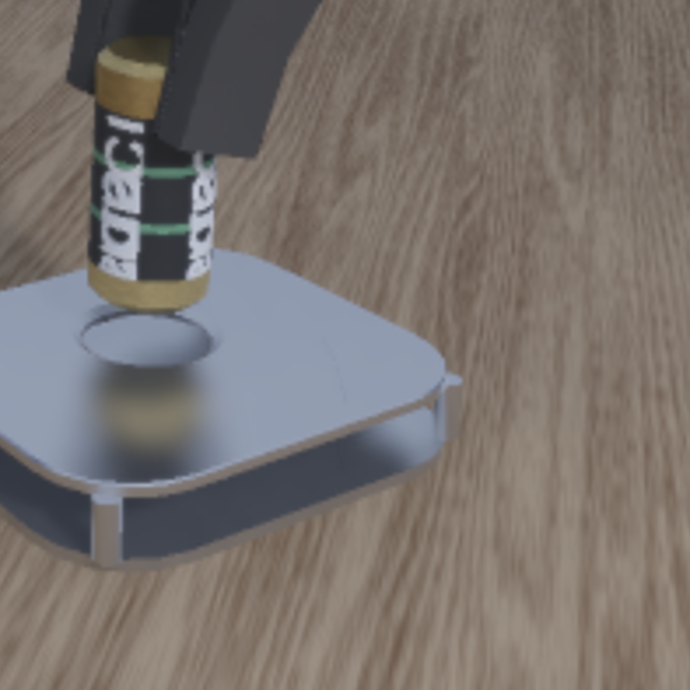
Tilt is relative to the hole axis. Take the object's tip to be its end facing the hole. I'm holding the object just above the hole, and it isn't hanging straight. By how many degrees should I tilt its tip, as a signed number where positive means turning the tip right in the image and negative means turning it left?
2.0°

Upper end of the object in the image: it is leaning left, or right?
right
